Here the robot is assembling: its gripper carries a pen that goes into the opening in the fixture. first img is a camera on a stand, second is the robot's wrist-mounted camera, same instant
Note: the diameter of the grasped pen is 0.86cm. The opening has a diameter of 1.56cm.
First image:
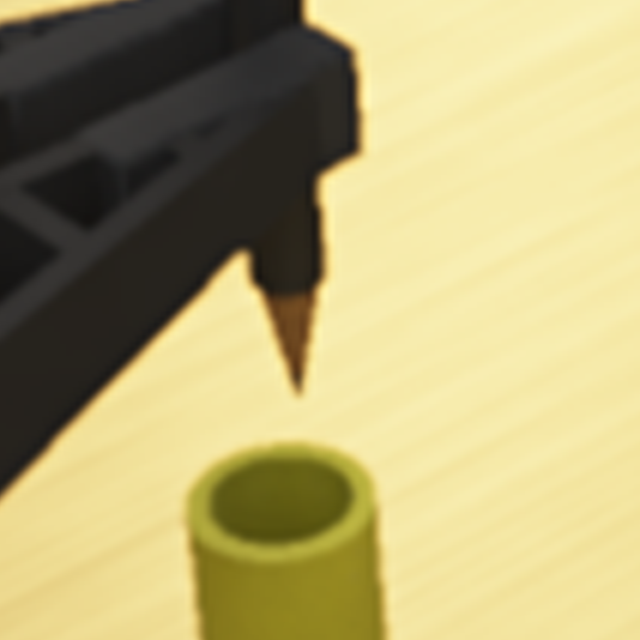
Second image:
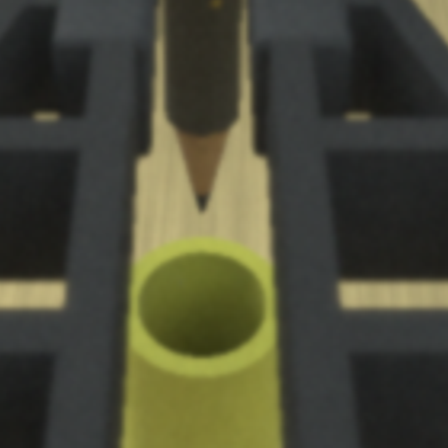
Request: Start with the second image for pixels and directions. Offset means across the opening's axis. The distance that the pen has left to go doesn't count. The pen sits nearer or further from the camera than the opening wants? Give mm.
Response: Further, 3.5 mm.

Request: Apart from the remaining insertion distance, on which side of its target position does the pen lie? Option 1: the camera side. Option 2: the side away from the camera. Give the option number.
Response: 2

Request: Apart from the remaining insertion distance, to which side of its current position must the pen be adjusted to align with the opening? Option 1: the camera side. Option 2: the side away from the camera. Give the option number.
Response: 1
